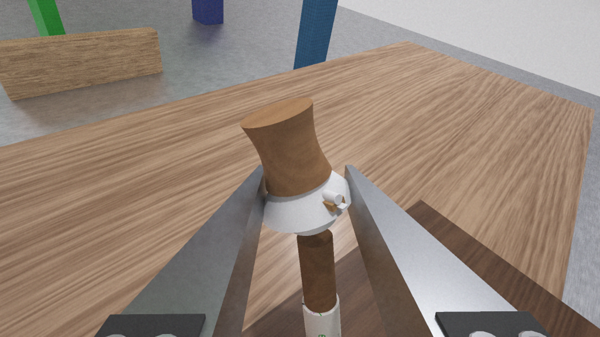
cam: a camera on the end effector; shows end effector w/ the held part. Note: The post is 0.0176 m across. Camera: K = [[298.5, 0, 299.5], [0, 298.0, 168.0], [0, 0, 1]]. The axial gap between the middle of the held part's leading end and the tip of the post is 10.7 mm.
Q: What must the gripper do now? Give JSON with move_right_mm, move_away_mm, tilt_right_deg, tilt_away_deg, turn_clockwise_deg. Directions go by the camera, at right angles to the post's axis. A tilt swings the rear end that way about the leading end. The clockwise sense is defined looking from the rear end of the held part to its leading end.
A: {"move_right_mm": 0.1, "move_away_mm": 0.9, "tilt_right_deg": 11, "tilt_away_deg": 4, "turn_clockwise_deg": 0}
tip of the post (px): [314, 236]
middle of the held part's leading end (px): [312, 218]
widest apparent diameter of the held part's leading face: 51 px
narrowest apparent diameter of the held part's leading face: 30 px
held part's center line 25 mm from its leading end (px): [297, 173]
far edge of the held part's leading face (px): [311, 204]
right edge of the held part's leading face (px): [337, 212]
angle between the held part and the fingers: 84°
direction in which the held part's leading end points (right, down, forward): [0.29, 0.85, 0.43]
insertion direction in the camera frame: [0.09, 0.92, 0.38]
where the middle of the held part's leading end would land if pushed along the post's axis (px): [314, 237]
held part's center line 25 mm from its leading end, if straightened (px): [308, 169]
